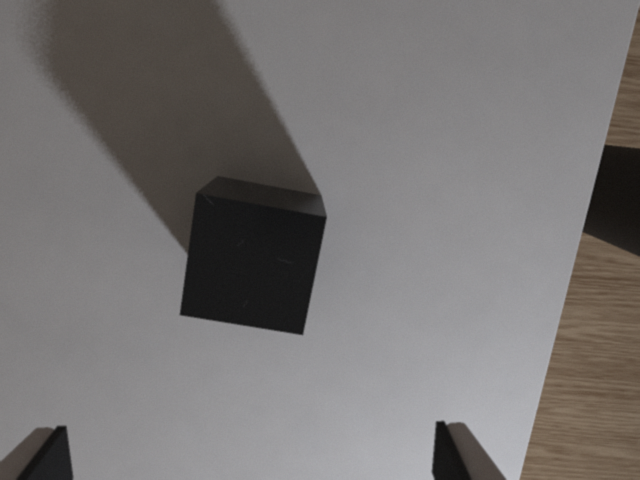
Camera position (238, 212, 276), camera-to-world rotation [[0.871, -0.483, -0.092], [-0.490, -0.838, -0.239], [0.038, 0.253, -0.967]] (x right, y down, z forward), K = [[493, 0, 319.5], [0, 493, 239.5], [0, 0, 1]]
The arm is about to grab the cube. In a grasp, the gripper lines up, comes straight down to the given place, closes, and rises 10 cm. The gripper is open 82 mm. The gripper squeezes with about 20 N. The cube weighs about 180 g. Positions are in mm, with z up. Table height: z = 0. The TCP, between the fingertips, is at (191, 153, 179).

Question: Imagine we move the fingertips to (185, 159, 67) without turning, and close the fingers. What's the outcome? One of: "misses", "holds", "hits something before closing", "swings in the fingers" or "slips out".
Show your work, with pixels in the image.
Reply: Open fingertips: (163, 278) and (348, 278)
Their height above the table: 67 mm
Way in: clear.
Between the pads: nothing. They close 8 mm short of it.
Answer: misses
